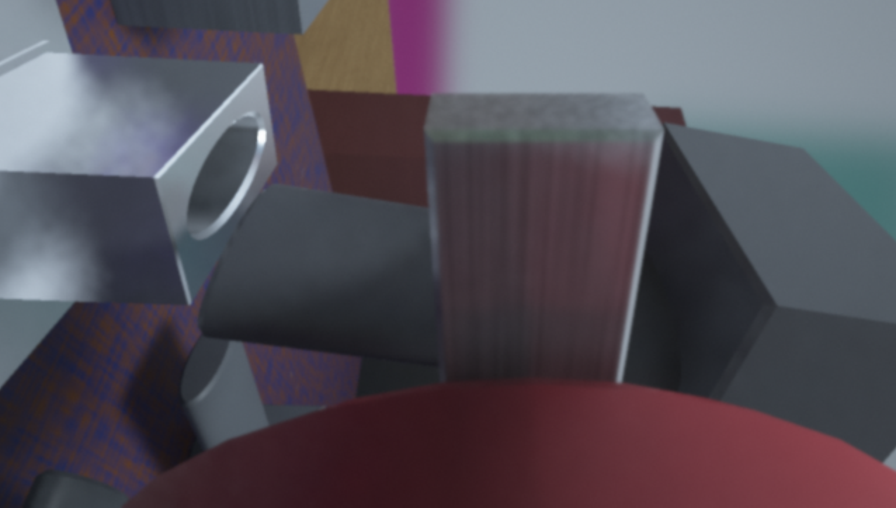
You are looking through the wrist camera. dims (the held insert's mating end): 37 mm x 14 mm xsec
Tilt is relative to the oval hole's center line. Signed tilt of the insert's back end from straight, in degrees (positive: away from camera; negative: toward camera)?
+5°
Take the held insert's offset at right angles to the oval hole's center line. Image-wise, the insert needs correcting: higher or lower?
Higher
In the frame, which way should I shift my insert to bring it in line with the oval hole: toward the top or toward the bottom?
top
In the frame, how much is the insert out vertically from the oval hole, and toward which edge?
14 mm, toward the bottom edge
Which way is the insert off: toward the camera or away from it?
Toward the camera, 15 mm.
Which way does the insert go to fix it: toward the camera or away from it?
Away from the camera, 15 mm.
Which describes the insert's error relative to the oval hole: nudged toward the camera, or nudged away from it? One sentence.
It's nudged toward the camera.
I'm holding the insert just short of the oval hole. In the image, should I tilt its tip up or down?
Down
